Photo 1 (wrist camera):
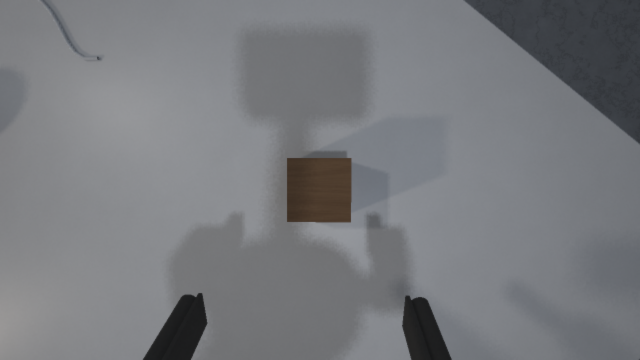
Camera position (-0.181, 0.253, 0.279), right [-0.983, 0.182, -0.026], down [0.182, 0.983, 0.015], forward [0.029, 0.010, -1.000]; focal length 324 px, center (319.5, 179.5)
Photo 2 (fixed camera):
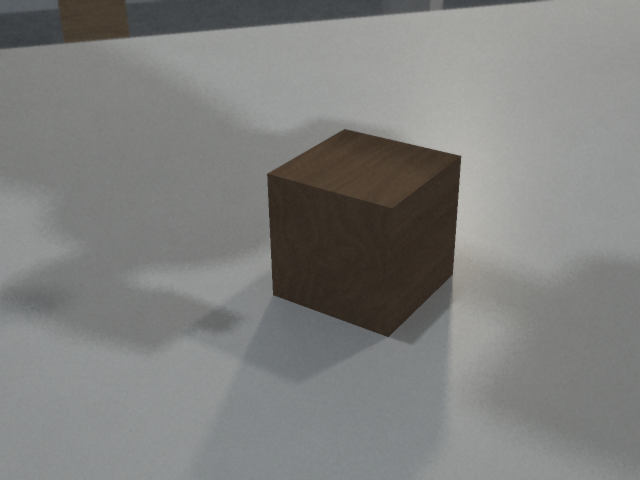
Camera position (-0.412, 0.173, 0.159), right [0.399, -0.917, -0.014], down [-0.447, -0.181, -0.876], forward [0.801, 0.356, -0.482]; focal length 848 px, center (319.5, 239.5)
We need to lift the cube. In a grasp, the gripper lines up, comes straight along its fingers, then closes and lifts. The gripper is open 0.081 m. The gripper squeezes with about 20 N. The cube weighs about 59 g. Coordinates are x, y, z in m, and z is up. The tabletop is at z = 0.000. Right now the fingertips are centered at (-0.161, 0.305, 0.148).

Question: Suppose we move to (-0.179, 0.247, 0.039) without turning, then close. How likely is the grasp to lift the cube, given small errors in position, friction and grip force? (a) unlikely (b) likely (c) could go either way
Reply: b

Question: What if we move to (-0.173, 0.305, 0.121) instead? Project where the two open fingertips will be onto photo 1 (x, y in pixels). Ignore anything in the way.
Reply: (249, 281) and (414, 283)

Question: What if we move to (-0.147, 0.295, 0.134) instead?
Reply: (181, 277) and (359, 279)

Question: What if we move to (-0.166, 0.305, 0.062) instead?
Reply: (260, 254) and (380, 255)

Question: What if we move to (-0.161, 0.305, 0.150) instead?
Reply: (203, 310) and (404, 313)

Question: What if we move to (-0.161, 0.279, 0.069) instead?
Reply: (243, 219) and (368, 220)

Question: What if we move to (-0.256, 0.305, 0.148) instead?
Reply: (433, 268) and (639, 270)

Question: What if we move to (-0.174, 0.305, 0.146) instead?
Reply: (236, 300) and (432, 303)

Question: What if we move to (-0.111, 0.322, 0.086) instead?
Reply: (168, 306) and (301, 308)
